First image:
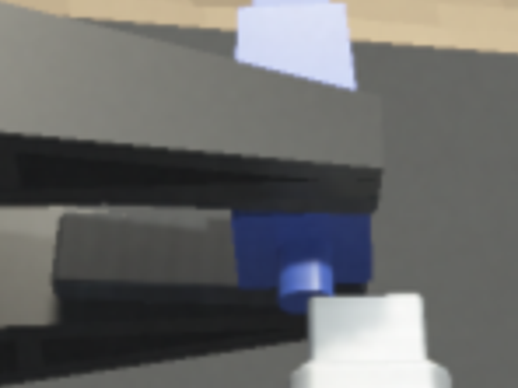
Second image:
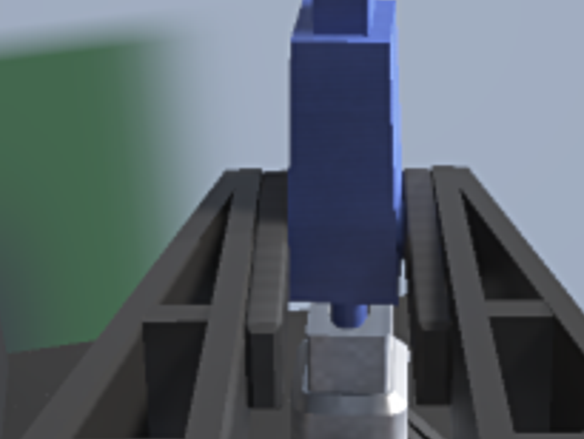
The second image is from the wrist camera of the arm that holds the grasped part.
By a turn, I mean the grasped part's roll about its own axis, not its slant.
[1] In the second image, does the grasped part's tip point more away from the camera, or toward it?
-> away
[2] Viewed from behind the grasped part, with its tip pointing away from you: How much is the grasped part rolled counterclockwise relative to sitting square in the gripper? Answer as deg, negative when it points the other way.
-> -5
